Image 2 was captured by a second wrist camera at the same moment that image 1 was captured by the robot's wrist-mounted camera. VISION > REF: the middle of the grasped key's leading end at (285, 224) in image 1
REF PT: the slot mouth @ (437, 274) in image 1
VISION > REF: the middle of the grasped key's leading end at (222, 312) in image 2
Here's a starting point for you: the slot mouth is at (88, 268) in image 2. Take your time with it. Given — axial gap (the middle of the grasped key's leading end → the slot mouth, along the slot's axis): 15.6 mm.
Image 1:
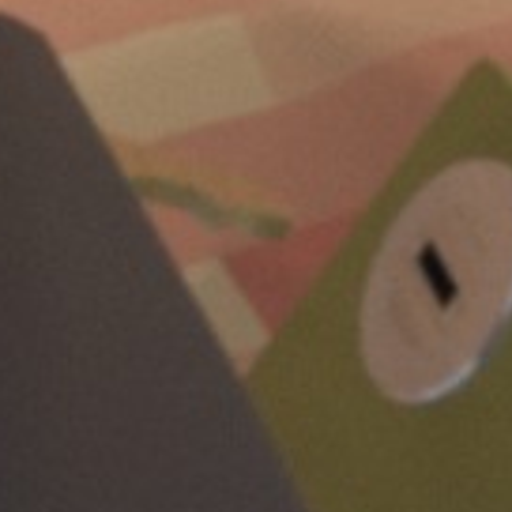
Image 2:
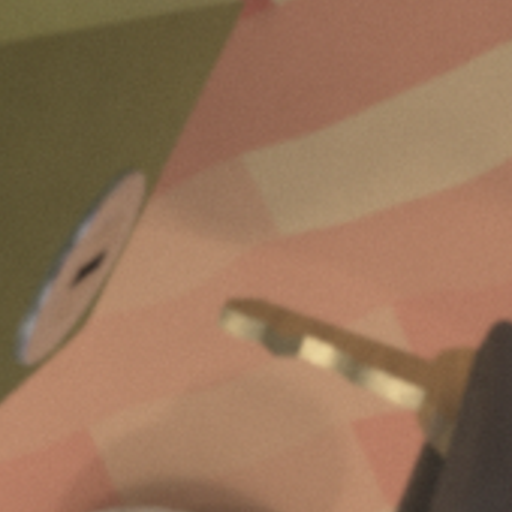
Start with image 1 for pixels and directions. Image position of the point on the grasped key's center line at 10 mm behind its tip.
(189, 192)
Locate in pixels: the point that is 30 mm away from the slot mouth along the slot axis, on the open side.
(171, 132)
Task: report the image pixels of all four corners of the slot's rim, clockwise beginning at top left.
(431, 237), (461, 290), (443, 313), (414, 259)
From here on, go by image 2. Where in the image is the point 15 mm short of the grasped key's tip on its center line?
(346, 356)
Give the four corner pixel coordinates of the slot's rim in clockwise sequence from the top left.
(78, 269), (108, 246), (98, 267), (67, 291)
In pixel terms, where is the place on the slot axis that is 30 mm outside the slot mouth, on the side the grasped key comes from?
(323, 389)
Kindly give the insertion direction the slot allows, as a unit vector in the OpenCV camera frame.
[-0.87, -0.48, -0.12]
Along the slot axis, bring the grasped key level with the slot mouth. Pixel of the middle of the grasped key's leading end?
(98, 247)
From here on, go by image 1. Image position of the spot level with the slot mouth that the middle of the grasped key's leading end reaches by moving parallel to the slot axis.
(420, 295)
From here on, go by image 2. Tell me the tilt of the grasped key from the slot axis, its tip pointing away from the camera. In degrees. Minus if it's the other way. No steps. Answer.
6
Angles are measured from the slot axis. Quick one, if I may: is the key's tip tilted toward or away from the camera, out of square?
Away
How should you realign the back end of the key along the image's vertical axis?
Tilt it down
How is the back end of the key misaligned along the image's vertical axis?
Tilted up
